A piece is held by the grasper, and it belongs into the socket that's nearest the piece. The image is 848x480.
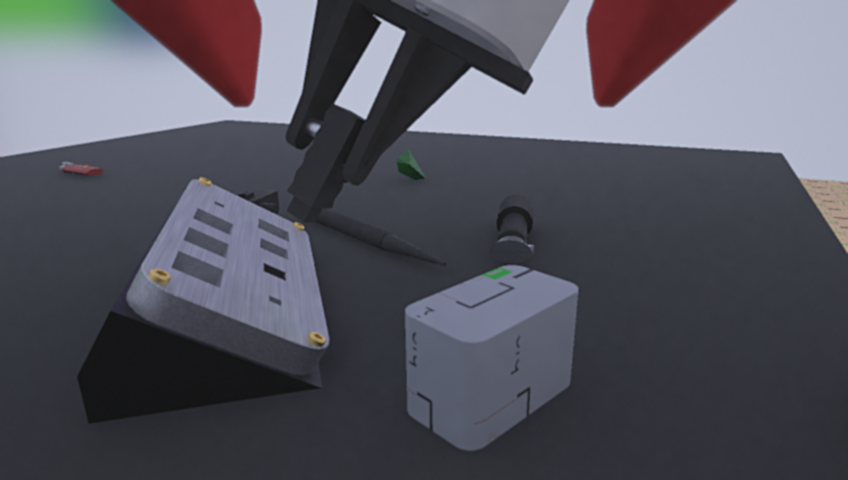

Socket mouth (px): (274, 271)
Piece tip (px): (300, 216)
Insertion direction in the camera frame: [-0.51, 0.85, 0.15]
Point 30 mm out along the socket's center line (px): (313, 201)
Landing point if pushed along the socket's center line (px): (273, 267)
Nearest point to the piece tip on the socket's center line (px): (303, 220)
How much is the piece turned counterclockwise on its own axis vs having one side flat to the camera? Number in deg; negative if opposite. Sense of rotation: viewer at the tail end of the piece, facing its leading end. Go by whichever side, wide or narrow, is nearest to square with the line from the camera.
-28
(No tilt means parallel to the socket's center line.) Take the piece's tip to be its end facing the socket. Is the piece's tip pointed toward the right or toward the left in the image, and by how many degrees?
Toward the right, 2°
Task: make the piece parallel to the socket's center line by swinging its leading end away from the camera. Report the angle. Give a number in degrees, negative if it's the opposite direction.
-2
